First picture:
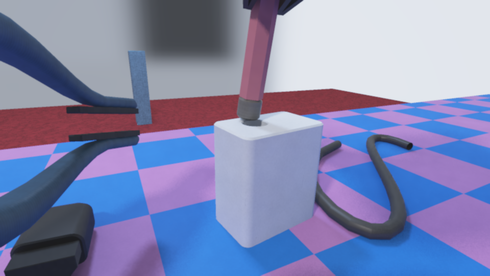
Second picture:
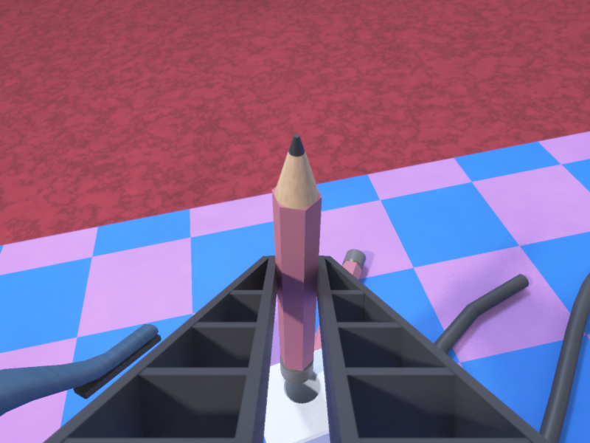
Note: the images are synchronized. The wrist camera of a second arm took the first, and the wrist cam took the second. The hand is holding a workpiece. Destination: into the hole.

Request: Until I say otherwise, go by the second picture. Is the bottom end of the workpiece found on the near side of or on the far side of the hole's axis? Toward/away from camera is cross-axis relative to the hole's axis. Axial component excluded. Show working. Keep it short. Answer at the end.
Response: The second picture: bottom at [296, 370], hole at [302, 386]
The first picture: bottom at [247, 117], hole at [255, 122]
Let g be the gap along the axis, d the offset away from the second picture's camera, and s the offset to the right in the second picture
s ≈ -0.9 mm
In the second picture it looks 5.1 mm out along the axis: 0.51 g + 0.86 d = 5.1
In the first picture it looks 2.3 mm out along the axis: 0.96 g + 0.23 d + 0.12 s = 2.3
Solving: g = 1.3 mm, d = 5.2 mm
Final answer: far side
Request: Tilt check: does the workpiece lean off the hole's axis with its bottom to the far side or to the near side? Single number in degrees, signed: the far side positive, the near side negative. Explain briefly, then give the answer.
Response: Bottom at [296, 370]
50 mm back along its center line: [296, 274]
If it were straight, that would be at [275, 261]
The difference has a component of 16.1 px to the near side
At about 2.93 px/mm, that's 16.1 / 2.93 = 5.5 mm
Its top leans asin(5.5 / 50) = 6° that way, so its bottom points to the far side
Final answer: +6
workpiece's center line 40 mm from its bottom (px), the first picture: [262, 20]
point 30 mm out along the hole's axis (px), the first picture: [257, 49]
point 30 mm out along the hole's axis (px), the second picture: [292, 327]
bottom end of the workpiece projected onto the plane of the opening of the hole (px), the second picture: [297, 372]
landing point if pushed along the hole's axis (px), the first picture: [247, 120]
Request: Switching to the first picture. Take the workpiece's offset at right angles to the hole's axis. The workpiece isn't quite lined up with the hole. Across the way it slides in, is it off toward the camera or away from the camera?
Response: away
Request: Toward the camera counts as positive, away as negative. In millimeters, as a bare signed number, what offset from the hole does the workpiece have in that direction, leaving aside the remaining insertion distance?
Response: -4.2
